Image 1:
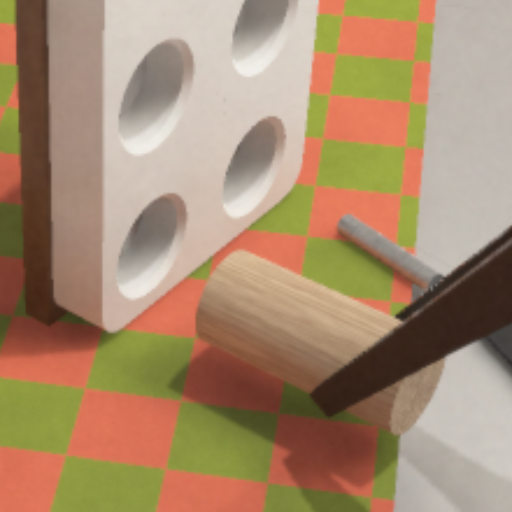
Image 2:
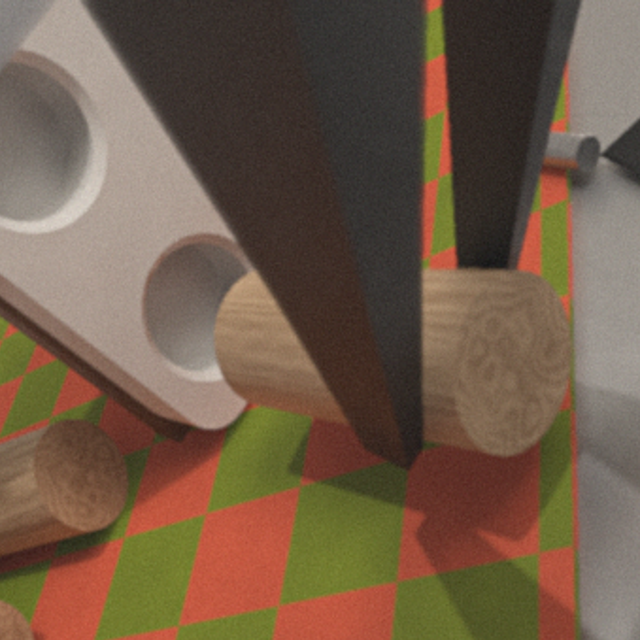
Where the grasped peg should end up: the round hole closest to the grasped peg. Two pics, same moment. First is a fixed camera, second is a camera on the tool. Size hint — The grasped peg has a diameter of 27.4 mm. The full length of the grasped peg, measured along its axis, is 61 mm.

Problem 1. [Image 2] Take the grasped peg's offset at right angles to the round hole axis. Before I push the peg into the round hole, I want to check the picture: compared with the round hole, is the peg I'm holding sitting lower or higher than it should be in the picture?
lower
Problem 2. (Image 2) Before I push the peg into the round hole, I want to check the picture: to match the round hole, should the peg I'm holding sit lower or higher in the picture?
higher
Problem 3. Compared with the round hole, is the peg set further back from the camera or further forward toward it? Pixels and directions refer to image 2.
Further forward
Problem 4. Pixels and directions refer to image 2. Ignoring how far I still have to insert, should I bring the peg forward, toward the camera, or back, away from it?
I should bring it back.
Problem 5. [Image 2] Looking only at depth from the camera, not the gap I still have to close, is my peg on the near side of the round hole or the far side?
It's on the near side.
